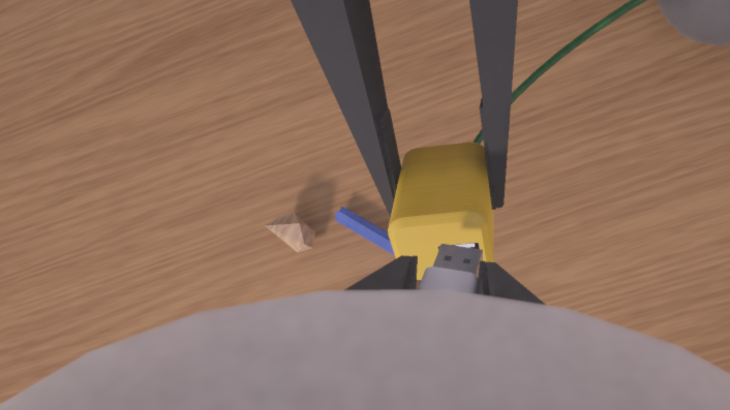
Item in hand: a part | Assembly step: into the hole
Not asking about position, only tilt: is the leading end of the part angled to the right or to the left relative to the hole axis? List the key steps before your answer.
Leading end at [462, 251]
10 mm back along its center line: [453, 276]
If it were straight, that would be at [460, 276]
The difference has a component of 6.8 px to the left
At about 3.73 px/mm, that's 6.8 / 3.73 = 1.8 mm
Its back end leans asin(1.8 / 10) = 10° that way, so its leading end points to the right
=> right
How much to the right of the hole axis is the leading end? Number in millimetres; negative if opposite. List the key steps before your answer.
Leading end at [462, 251], hole at [459, 250]
Gap along the axis ≈ 9.3 mm
Pushed straight in, it lands at [463, 230]
Its miss has a component of 2.9 px to the right
Scale that way ≈ 3.35 px/mm
Offset = 2.9 / 3.35 = 0.9 mm
=> 0.9
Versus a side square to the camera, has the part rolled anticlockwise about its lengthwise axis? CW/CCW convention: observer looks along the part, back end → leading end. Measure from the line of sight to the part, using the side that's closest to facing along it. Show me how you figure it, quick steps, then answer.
Across its leading end, its midline runs from [441, 248] to [483, 254]
Square to the camera, that would run from [441, 245] to [482, 258]
So it's rolled about 13° anticlockwise
=> yes
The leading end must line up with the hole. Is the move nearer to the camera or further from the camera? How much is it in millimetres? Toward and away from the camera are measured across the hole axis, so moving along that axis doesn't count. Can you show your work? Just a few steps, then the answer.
Leading end at [462, 251], hole at [459, 250]
Gap along the axis ≈ 9.3 mm
Pushed straight in, it lands at [463, 230]
Its miss has a component of 19.8 px nearer to the camera
Scale that way ≈ 2.54 px/mm
Offset = 19.8 / 2.54 = 7.8 mm
=> further, 7.8 mm
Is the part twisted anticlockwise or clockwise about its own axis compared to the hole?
clockwise
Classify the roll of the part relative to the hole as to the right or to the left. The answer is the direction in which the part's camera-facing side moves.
right
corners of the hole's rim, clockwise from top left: [437, 246], [478, 242], [480, 254], [440, 258]
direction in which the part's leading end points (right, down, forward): [0.20, -0.67, 0.71]
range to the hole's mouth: 16.7 cm
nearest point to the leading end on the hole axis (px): [457, 271]
